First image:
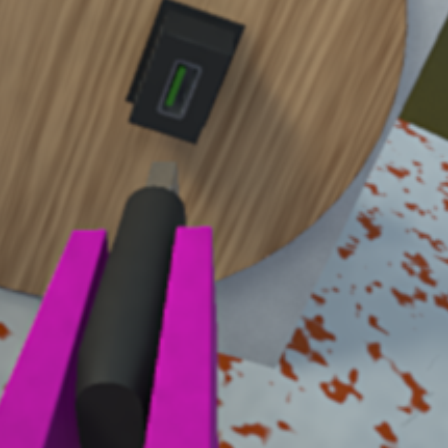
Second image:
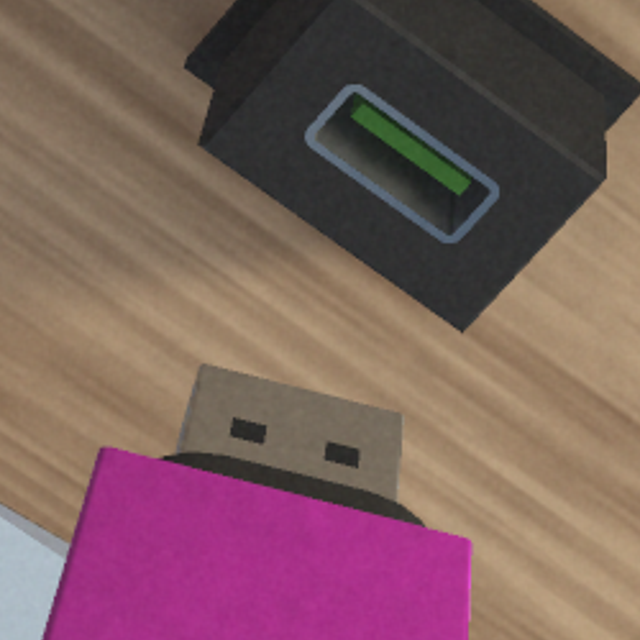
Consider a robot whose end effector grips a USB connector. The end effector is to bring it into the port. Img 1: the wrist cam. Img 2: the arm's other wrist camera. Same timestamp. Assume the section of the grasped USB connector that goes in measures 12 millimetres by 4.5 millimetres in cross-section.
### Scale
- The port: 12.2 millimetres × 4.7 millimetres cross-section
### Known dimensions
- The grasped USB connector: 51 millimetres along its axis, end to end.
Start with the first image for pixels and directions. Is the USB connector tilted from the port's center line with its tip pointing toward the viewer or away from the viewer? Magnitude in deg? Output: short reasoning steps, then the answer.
Tip at (166, 190)
50 mm back along its center line: (112, 422)
If it were straight, that would be at (124, 425)
The difference has a component of 1.3 px toward the viewer
At about 6.45 px/mm, that's 1.3 / 6.45 = 0.2 mm
Its back end leans asin(0.2 / 50) = 0° that way
Final answer: 0°
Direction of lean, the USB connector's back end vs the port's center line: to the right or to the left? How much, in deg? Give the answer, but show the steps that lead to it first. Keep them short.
Tip at (166, 190)
50 mm back along its center line: (112, 422)
If it were straight, that would be at (124, 425)
The difference has a component of 11.9 px to the left
At about 8.41 px/mm, that's 11.9 / 8.41 = 1.4 mm
Its back end leans asin(1.4 / 50) = 2° that way, so its tip points to the right
Final answer: Left, 2°
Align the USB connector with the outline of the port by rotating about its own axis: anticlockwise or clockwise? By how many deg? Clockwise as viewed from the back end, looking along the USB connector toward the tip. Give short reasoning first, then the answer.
Across its tip, its midline runs from (154, 190) to (179, 190)
Matched to the port, that would run from (154, 186) to (178, 194)
So it's rolled about 22° anticlockwise
Final answer: Clockwise, 22°
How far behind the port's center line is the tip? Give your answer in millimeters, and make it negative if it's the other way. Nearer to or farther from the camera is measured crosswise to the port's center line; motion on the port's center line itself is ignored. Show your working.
The first image: tip at (166, 190), port at (179, 89)
The second image: tip at (293, 419), port at (402, 164)
Let g be the gap along the axis, d the offset away from the first image's camera, and s the offset to the right in the first image
s ≈ 1.2 mm
In the first image it looks 18.0 mm out along the axis: 0.45 g + 0.89 d - 0.01 s = 18.0
In the second image it looks 14.9 mm out along the axis: 0.48 g - 0.33 d + 0.81 s = 14.9
Solving: g = 31.9 mm, d = 4.1 mm
Final answer: 4.1
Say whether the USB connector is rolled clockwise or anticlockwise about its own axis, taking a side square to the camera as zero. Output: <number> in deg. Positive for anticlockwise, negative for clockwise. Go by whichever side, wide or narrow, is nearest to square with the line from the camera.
15
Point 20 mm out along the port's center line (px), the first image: (170, 135)
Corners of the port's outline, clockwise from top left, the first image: (178, 62), (199, 69), (180, 116), (159, 109)
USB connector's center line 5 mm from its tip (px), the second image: (285, 470)
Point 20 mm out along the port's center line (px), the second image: (382, 319)
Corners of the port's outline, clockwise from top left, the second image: (354, 89), (492, 190), (450, 237), (311, 137)
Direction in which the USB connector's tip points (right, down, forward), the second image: [-0.03, -0.29, 0.96]
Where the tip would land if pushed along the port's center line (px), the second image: (341, 151)
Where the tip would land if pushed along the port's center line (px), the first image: (181, 107)
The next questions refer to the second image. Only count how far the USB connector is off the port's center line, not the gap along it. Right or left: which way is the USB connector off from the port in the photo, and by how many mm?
Left, 4.3 mm
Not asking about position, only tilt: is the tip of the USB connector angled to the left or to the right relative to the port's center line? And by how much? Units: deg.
Left, 1°
